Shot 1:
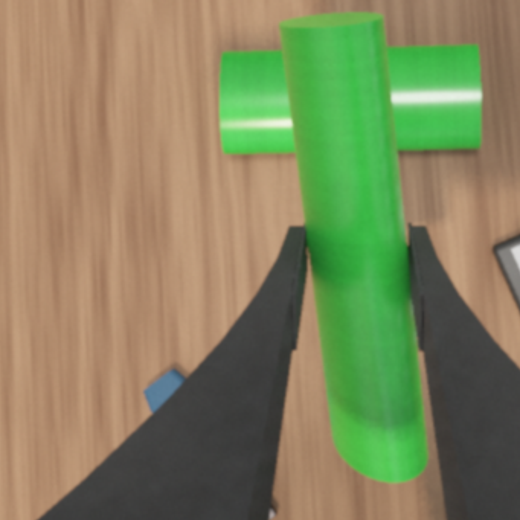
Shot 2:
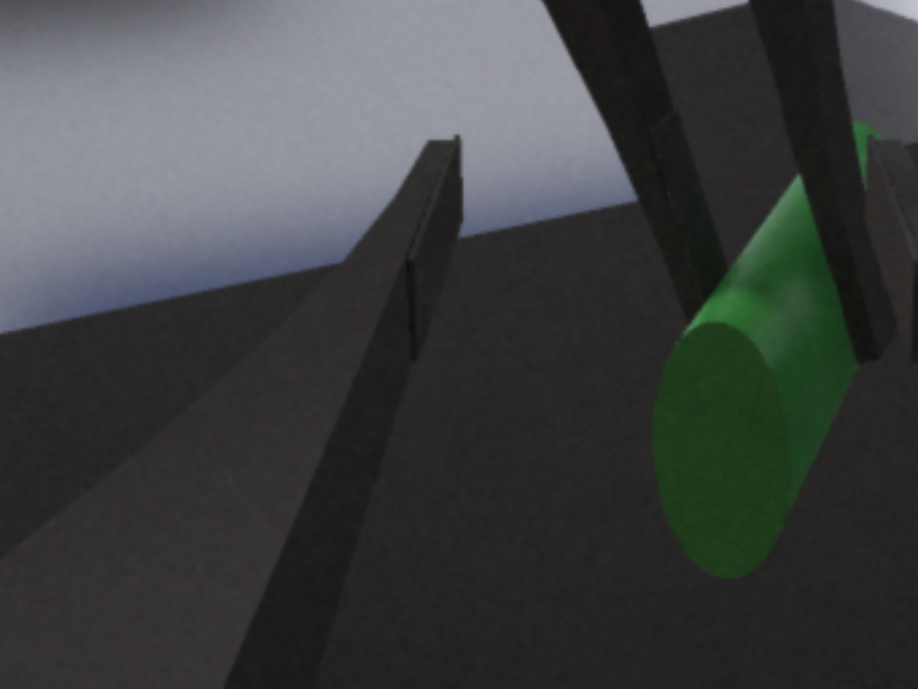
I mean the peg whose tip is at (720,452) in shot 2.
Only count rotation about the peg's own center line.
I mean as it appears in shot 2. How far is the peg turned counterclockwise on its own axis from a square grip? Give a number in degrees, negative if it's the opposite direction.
-16
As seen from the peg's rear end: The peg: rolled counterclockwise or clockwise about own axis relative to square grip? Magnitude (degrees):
16° counterclockwise
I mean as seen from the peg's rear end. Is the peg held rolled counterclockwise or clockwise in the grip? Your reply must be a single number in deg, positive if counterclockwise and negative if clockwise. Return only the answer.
+16
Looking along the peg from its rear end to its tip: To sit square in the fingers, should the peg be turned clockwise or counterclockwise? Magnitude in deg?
16° clockwise
